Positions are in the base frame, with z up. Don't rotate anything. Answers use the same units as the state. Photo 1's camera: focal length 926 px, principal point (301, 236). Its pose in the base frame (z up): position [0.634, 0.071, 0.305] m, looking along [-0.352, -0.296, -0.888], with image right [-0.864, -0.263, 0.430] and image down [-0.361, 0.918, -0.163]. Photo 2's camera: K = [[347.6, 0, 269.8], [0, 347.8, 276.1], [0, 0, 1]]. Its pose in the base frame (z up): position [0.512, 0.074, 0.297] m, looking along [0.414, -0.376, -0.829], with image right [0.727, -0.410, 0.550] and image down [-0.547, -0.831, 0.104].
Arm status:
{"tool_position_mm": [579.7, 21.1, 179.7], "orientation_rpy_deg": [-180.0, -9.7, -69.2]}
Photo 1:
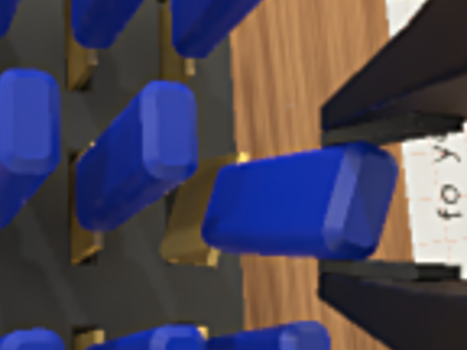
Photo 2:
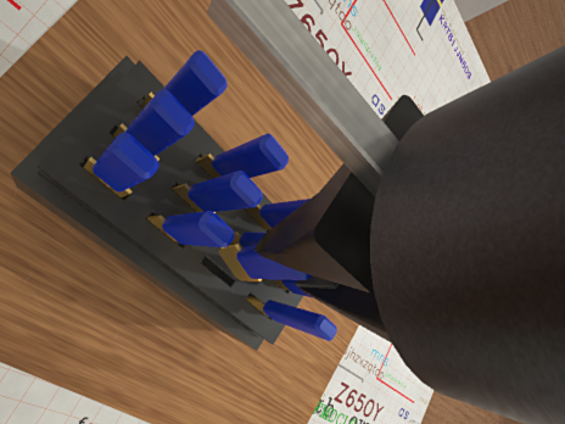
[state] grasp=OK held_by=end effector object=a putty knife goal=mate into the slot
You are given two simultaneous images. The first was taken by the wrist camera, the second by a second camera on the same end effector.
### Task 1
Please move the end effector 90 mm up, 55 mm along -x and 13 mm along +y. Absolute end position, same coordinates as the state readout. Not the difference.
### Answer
[524.7, 34.1, 269.7]
